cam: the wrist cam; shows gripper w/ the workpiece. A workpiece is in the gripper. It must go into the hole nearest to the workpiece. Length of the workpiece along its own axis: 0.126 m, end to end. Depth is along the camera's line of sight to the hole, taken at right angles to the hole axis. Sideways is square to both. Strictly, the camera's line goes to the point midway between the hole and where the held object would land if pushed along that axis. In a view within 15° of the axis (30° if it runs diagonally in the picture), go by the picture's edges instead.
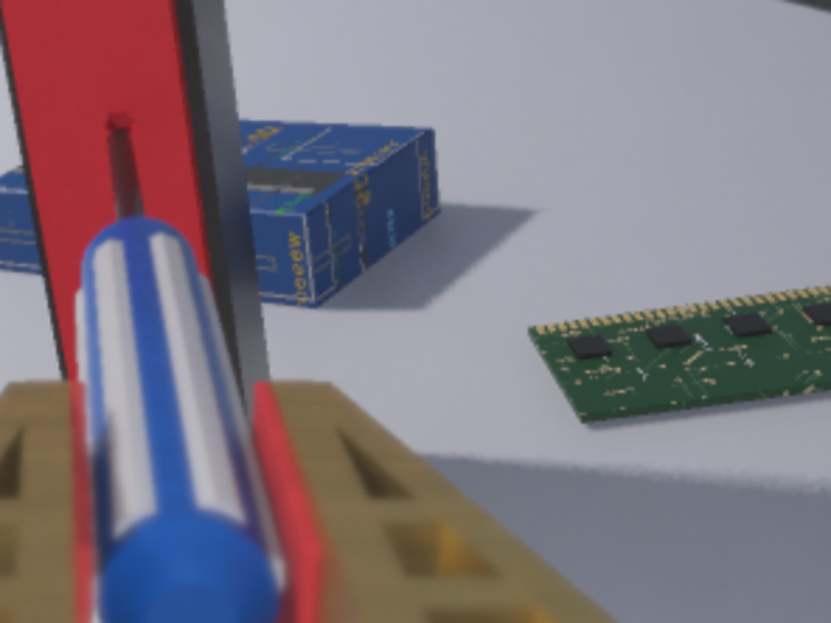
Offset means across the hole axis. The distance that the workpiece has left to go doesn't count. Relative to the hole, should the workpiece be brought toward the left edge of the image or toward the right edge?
It should be brought toward the left edge.
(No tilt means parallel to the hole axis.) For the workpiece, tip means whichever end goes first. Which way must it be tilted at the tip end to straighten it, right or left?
right
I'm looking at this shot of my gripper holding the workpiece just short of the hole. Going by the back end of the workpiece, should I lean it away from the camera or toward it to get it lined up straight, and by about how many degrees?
Away from the camera, 7°
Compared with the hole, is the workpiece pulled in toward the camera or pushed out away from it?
Pushed out
